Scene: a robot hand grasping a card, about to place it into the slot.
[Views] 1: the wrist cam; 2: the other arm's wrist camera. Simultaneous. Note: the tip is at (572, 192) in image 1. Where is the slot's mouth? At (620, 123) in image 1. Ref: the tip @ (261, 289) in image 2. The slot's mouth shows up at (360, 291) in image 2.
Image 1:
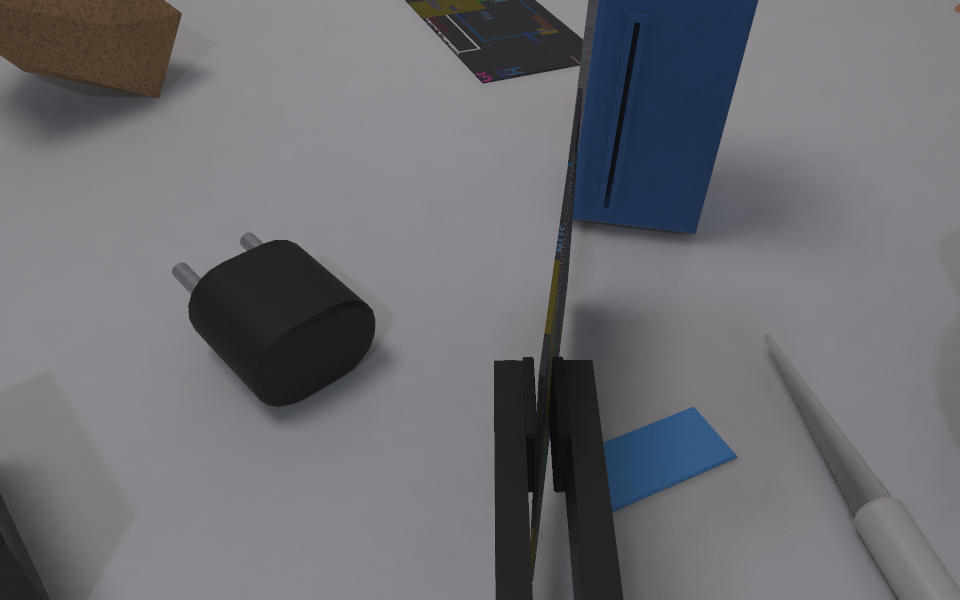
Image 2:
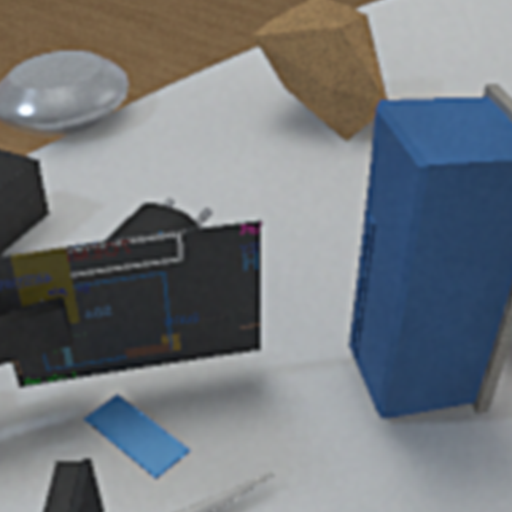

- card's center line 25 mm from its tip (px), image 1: (564, 257)
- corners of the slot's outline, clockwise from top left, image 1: (633, 26), (639, 26), (608, 205), (603, 205)
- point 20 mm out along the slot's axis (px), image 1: (618, 164)
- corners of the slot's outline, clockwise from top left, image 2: (368, 225), (369, 227), (353, 349), (352, 347)
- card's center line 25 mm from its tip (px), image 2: (186, 299)
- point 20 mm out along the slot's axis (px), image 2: (302, 299)
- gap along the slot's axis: 0.0312 m
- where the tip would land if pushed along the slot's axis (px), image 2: (350, 277)
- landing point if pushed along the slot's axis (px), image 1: (581, 126)
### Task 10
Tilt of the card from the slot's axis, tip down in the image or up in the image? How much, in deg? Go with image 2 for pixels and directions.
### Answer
0.5 degrees down
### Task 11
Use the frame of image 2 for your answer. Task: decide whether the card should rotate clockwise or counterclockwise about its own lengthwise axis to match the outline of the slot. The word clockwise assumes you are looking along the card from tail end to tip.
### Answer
clockwise
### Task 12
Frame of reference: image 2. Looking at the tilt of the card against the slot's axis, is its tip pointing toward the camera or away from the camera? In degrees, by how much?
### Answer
0.4 degrees away
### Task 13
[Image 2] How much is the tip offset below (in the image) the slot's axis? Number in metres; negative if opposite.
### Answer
-0.0051
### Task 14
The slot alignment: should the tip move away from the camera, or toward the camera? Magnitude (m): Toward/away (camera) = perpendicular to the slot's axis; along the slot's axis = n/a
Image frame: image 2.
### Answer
0.0089 m toward
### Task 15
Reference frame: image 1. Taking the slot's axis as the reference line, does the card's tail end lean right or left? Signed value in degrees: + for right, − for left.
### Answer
0.0
